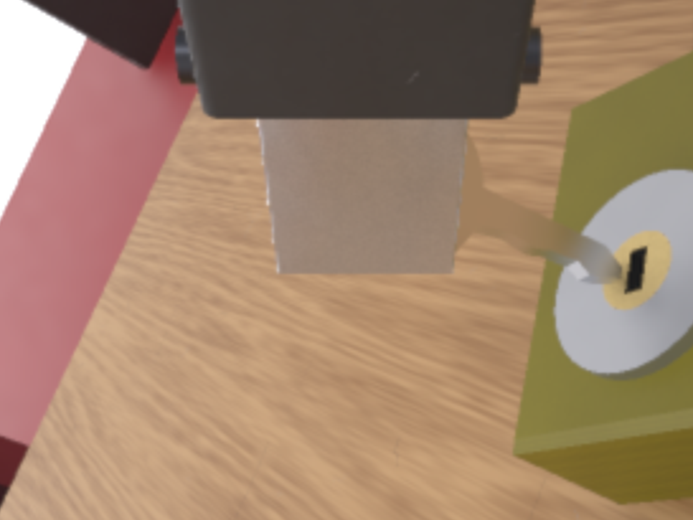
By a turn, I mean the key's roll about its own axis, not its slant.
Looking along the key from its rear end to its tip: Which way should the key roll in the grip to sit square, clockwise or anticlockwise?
anticlockwise
